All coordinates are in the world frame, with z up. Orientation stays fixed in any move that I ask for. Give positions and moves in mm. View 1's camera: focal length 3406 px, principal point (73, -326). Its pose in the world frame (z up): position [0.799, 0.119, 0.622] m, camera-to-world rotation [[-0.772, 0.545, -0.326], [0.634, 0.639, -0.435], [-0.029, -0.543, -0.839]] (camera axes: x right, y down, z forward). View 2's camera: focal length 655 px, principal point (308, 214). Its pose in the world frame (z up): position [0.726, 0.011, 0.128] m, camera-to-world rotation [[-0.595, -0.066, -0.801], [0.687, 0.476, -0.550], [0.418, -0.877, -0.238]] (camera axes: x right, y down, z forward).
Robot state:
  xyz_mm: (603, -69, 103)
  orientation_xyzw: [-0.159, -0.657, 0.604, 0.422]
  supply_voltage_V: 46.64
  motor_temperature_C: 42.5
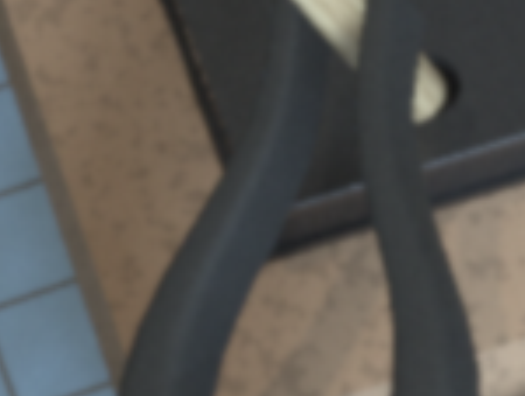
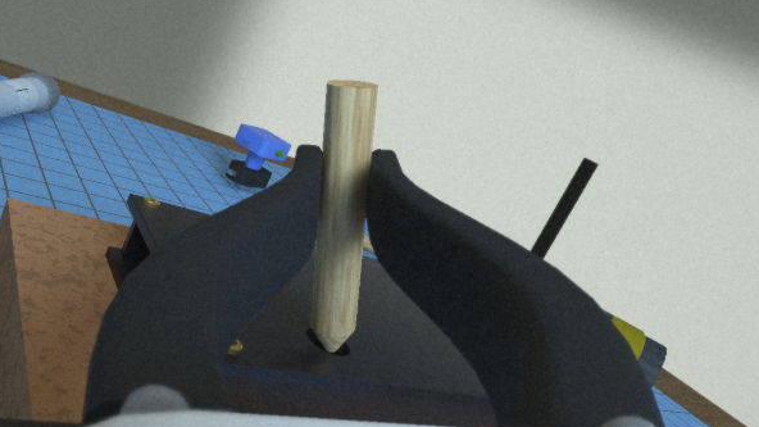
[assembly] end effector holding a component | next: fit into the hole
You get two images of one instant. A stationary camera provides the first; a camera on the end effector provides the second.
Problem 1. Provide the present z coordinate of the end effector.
103 mm
